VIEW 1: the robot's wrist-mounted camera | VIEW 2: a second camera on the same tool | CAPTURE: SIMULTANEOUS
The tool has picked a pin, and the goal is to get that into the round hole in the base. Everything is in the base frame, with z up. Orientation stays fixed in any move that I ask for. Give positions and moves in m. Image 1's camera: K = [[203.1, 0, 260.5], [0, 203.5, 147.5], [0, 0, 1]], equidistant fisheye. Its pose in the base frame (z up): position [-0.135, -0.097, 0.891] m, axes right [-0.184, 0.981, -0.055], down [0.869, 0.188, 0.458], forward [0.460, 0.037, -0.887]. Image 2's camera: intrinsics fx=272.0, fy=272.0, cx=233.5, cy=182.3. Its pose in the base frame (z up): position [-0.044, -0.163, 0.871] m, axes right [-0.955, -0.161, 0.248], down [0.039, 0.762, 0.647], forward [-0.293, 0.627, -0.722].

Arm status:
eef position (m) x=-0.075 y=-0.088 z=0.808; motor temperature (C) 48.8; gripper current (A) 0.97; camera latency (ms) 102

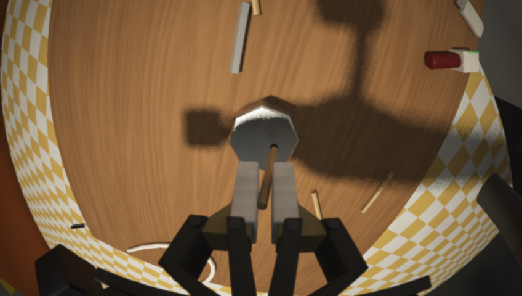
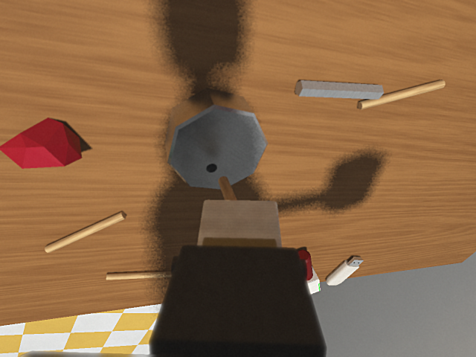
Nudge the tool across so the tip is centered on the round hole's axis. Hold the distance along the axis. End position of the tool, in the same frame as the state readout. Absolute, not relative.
x=-0.072 y=-0.087 z=0.808
